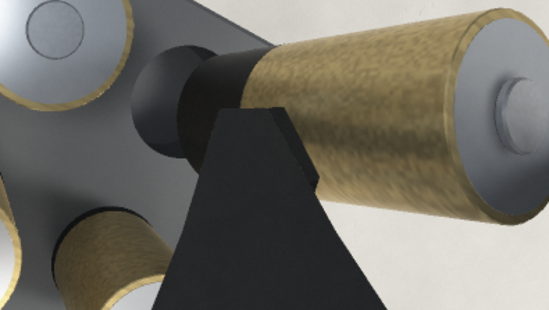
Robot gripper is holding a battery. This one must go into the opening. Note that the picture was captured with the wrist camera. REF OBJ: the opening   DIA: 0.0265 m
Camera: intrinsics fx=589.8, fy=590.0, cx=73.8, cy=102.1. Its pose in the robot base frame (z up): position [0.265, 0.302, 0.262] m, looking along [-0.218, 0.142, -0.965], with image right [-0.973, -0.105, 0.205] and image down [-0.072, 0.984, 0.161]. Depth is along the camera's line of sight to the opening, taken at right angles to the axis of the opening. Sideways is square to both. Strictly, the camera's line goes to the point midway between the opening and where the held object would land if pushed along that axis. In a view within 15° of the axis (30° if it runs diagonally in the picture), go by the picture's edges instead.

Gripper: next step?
Tilt the battery's rear end 15.6° toward the bottom of the picture and 9.4° nearer to the camera, pivoting on its tip. Then push it straight in.

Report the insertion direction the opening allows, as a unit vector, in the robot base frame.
[0.00, 0.00, -1.00]

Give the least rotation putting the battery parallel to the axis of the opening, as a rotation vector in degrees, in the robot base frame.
[-12, 13, 0]

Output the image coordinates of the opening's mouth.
(185, 102)

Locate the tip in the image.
(230, 120)

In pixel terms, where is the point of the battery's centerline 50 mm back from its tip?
(515, 116)

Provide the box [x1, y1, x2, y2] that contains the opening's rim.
[131, 45, 238, 158]

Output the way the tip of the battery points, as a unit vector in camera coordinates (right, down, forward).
[-0.44, 0.04, 0.90]

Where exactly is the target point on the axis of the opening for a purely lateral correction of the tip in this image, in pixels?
(229, 120)

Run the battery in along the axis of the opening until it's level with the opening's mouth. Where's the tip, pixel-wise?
(186, 102)
